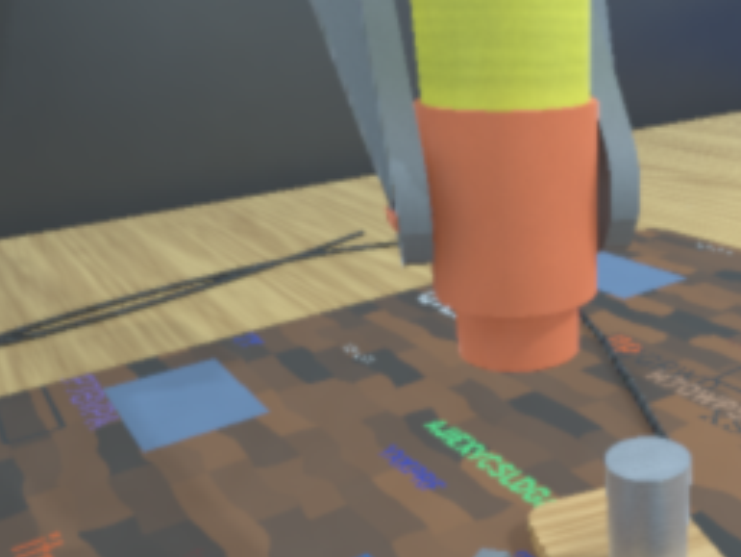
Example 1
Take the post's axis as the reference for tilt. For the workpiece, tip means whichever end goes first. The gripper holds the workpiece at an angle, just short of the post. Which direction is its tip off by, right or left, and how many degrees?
Left, 2 degrees

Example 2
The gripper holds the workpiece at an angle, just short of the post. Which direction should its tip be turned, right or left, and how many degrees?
Right, 2 degrees

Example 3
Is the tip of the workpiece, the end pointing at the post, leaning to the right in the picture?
No

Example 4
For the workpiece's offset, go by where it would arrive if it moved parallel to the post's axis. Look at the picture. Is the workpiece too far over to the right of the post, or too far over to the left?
left

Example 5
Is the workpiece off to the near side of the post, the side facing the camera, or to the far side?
far
